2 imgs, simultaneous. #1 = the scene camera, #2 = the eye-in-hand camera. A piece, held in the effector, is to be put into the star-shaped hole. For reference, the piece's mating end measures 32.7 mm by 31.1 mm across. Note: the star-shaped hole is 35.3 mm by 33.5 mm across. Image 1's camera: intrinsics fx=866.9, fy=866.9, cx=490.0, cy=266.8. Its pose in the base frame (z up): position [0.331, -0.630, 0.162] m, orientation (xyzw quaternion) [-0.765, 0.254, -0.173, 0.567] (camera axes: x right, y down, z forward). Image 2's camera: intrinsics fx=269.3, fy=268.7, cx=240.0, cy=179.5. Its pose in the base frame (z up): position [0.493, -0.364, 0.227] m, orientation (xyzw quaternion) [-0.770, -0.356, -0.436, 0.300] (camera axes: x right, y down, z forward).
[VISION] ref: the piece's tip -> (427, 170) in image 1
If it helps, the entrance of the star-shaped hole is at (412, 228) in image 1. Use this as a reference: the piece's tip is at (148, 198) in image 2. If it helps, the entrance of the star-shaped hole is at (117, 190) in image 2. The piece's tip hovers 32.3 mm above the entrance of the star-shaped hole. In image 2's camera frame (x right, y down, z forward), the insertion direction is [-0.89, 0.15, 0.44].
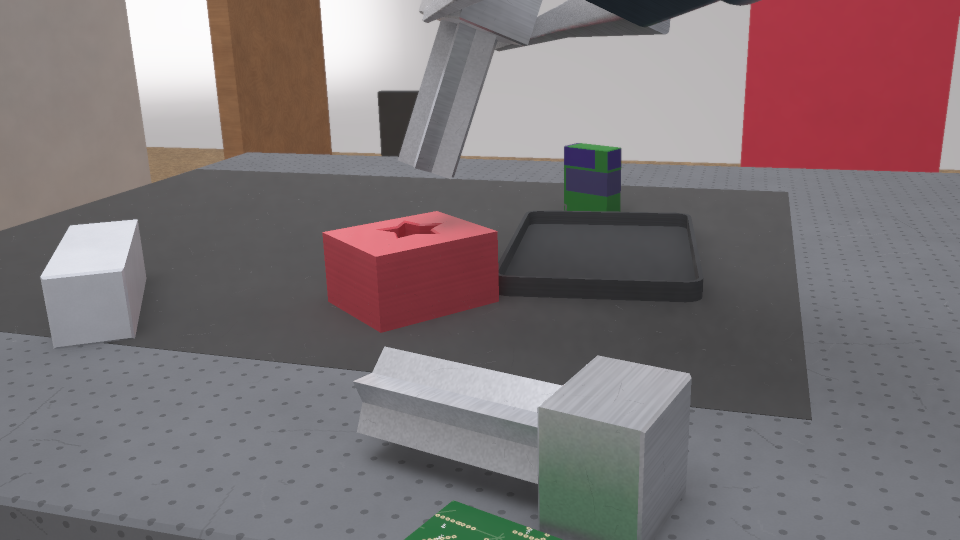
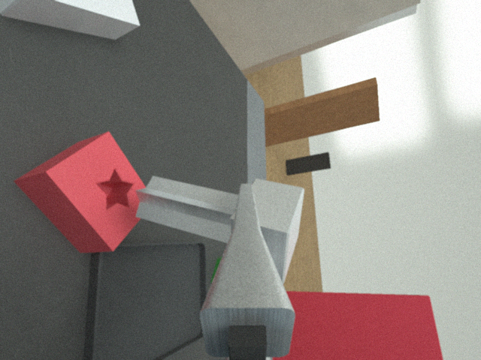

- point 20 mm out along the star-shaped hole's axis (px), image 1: (410, 193)
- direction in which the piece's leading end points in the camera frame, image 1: [-0.31, 0.94, 0.15]
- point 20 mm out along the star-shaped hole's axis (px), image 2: (135, 187)
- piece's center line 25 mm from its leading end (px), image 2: (176, 205)
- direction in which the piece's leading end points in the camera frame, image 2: [-0.93, -0.19, 0.32]
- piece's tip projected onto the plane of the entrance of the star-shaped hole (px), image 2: (119, 202)
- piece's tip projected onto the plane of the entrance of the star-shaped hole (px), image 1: (430, 228)
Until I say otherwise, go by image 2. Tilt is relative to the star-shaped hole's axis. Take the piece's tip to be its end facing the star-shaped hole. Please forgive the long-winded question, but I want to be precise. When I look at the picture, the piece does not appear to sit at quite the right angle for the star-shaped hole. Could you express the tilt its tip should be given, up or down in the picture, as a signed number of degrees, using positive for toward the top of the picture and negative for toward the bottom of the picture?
-20°
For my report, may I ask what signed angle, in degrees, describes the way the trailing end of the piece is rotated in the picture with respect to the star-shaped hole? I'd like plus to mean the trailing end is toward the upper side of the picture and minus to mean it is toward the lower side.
-20°
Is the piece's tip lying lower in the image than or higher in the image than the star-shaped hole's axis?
lower
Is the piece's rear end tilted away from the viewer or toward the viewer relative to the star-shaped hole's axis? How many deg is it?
6° away
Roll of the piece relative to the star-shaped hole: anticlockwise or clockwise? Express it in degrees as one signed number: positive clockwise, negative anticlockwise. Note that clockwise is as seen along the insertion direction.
3
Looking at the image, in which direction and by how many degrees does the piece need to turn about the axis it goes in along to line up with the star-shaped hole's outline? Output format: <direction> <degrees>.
counterclockwise 3
